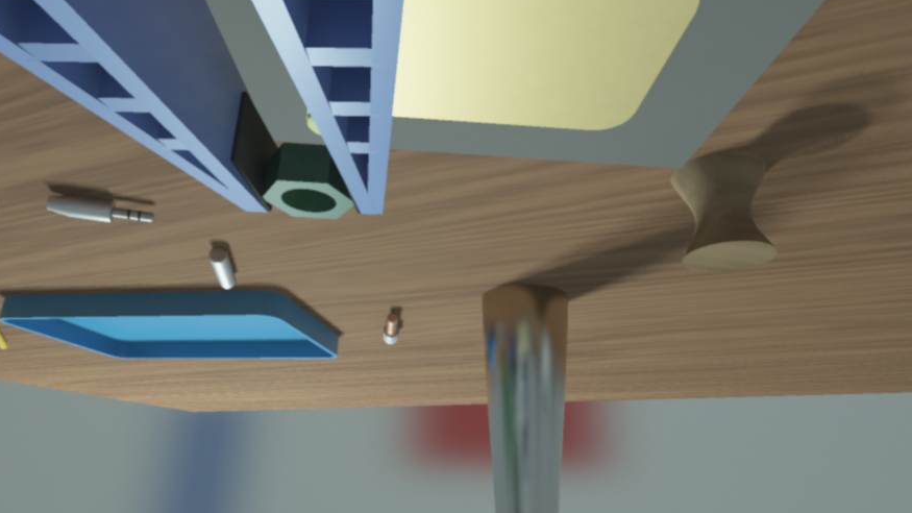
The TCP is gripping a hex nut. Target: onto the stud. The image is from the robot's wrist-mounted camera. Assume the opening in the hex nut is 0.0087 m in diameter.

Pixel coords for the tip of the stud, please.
[330, 126]

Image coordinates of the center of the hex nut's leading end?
[313, 163]

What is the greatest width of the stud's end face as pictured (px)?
47

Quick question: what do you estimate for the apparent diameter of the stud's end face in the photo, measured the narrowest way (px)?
25

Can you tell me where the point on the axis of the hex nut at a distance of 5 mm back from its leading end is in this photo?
[310, 190]

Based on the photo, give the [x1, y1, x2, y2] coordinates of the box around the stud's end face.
[306, 112, 353, 138]

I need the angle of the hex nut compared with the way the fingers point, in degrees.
90

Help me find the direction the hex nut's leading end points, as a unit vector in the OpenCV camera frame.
[0.02, -0.94, 0.33]

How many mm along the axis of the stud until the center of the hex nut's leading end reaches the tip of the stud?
7.2 mm

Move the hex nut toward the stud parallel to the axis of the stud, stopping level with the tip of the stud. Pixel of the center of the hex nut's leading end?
[318, 125]

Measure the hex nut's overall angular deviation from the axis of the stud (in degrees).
0
